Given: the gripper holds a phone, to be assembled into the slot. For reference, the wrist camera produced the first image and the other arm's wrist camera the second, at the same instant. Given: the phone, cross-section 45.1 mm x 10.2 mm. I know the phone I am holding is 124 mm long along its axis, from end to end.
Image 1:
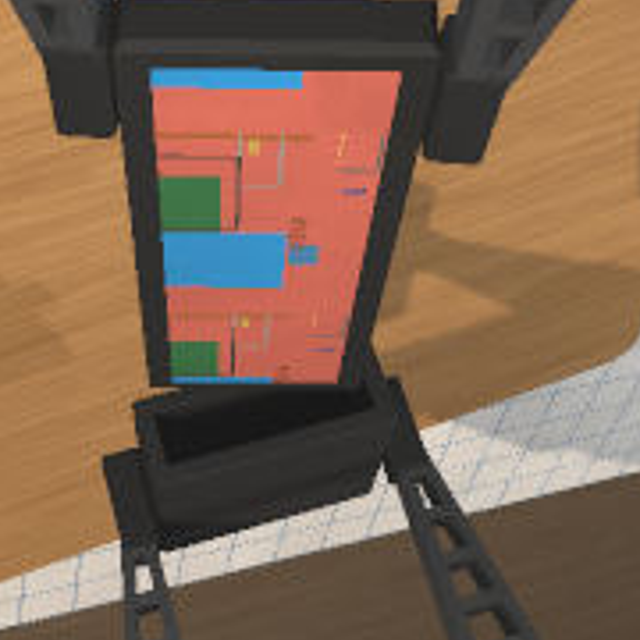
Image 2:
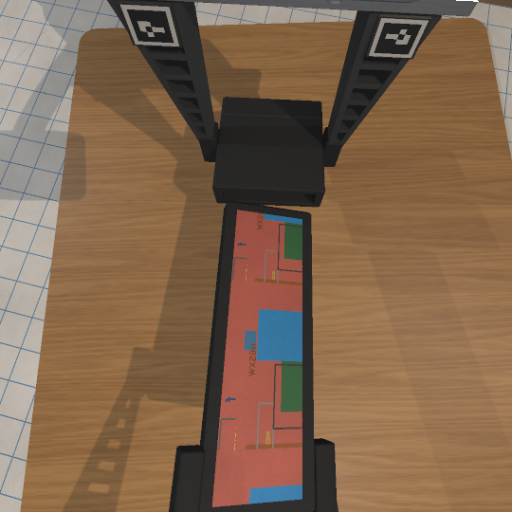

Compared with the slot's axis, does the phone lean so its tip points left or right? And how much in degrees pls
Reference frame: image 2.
0 deg
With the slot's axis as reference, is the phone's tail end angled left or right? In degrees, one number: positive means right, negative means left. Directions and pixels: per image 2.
0
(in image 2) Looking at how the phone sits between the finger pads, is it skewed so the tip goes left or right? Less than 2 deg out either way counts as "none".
none
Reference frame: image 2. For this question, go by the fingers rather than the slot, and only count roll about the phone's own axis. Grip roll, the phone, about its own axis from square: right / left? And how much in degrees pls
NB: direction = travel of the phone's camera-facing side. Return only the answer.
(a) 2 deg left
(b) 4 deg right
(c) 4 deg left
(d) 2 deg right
c
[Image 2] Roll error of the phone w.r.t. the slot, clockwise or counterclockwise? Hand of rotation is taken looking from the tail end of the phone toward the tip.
Clockwise
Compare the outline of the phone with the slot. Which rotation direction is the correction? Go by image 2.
Counterclockwise
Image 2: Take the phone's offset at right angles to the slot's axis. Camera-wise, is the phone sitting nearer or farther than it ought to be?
farther
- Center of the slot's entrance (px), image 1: [265, 410]
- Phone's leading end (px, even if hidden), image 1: [254, 369]
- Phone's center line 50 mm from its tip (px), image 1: [261, 264]
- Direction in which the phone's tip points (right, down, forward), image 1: [-0.03, 0.50, 0.87]
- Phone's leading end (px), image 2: [268, 208]
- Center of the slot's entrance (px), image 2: [268, 197]
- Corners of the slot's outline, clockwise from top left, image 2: [221, 191], [315, 194], [312, 204], [223, 200]
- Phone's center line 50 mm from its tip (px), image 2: [263, 308]
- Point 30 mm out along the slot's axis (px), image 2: [266, 255]
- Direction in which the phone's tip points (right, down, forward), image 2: [0.03, -0.90, 0.43]
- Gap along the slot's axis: 2 mm
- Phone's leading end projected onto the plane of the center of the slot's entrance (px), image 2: [268, 204]
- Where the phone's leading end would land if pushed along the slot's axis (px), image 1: [253, 373]
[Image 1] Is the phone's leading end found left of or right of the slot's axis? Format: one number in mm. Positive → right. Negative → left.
-3
